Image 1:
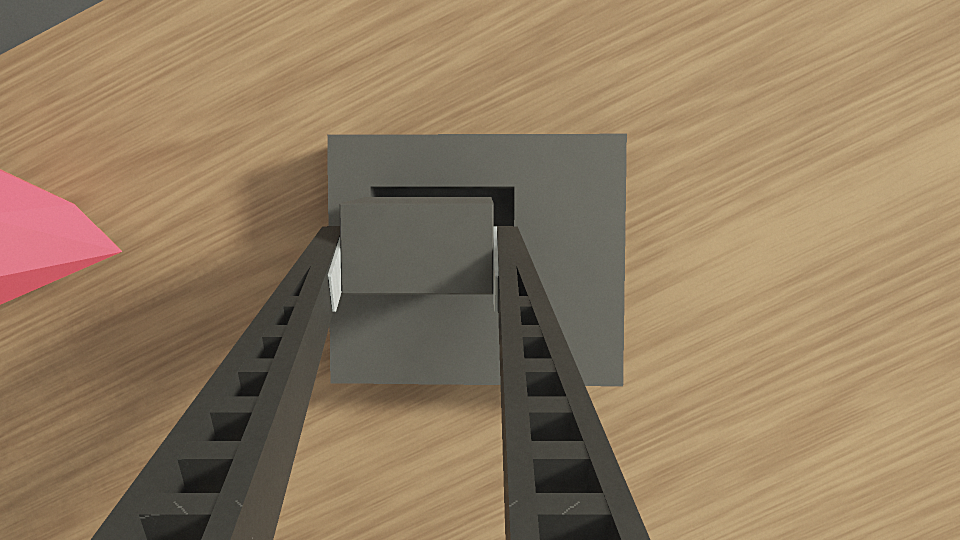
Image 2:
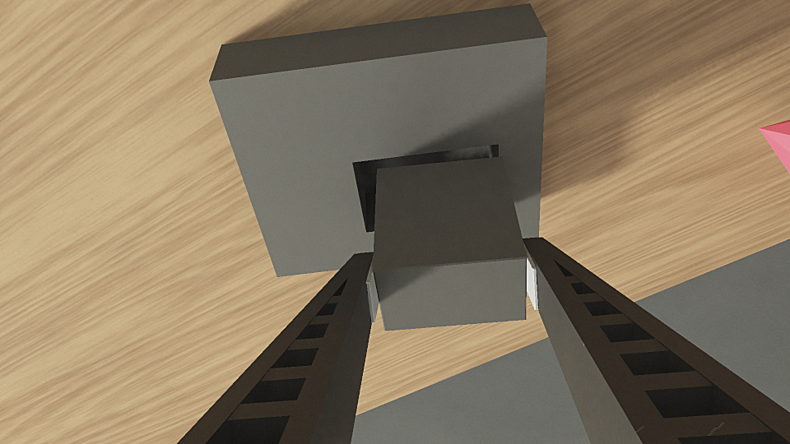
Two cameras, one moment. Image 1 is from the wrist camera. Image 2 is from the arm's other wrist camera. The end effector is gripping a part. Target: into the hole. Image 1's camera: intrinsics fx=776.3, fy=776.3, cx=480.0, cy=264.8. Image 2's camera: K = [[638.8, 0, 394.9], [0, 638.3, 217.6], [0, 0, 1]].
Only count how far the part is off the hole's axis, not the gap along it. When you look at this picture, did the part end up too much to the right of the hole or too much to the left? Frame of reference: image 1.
left
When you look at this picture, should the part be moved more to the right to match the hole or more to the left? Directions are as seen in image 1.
right
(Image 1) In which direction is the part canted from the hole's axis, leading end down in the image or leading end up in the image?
Up
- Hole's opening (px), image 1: (442, 233)
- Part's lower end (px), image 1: (428, 233)
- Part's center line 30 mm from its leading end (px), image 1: (418, 247)
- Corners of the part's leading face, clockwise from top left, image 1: (366, 196), (491, 196), (490, 270), (367, 270)
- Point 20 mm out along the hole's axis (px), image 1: (433, 236)
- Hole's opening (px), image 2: (429, 190)
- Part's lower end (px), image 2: (442, 192)
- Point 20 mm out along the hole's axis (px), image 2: (437, 248)
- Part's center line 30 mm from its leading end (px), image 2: (450, 280)
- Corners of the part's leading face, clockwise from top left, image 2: (376, 168), (502, 155), (503, 214), (386, 225)
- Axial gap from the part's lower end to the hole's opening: 1 mm
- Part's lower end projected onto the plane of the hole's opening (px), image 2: (441, 189)
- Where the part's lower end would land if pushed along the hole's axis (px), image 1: (429, 233)
